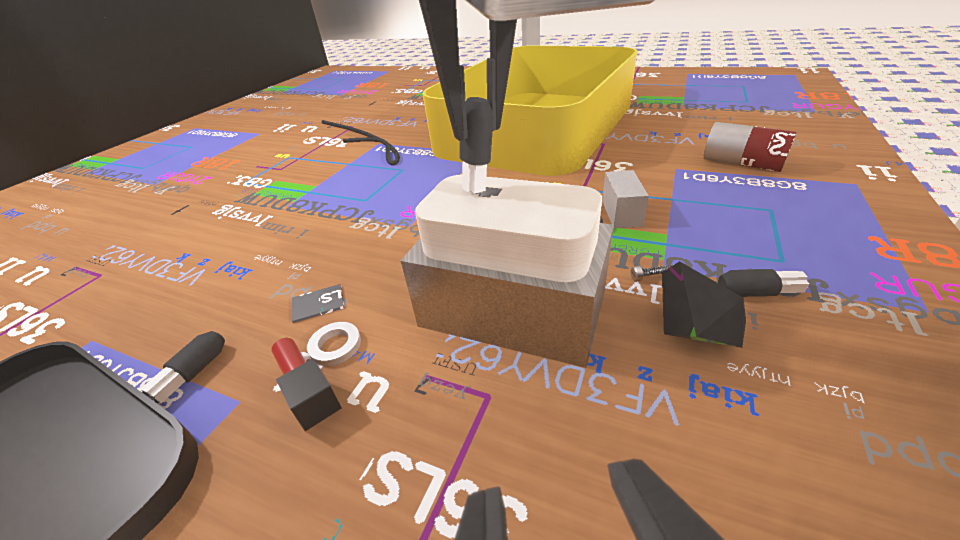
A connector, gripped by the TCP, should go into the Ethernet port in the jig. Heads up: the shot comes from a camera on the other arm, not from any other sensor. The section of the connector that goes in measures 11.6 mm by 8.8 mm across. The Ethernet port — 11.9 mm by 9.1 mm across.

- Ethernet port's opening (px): [488, 191]
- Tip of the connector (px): [473, 188]
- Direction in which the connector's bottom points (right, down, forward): [-0.05, 0.83, 0.56]
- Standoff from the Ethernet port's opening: 2 mm
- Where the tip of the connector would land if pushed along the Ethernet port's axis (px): [473, 192]
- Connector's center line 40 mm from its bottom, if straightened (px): [465, 109]
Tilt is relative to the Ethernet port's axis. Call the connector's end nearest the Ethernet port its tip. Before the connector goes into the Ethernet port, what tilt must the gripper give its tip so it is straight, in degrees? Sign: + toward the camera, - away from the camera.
-4°
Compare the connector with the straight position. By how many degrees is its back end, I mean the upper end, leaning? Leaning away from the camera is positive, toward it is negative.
+4°
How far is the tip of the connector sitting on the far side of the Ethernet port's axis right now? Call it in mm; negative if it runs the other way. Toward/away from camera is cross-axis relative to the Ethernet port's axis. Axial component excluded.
0
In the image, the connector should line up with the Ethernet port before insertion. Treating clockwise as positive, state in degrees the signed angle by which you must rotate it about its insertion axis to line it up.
-33°
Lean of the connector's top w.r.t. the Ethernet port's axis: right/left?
Right
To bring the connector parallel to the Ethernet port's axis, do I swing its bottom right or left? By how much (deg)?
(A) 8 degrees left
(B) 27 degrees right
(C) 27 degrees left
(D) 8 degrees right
D
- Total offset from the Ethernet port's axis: 7 mm
